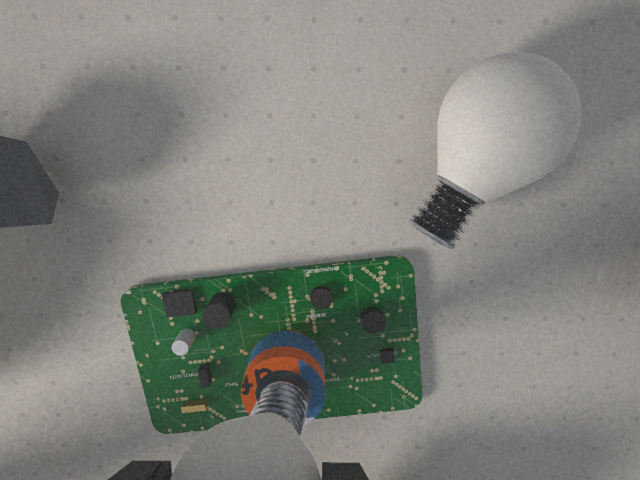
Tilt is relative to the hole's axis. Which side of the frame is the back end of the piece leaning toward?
Left

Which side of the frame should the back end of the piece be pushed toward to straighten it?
Right

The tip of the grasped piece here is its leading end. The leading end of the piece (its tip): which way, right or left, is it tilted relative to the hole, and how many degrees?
Right, 9°
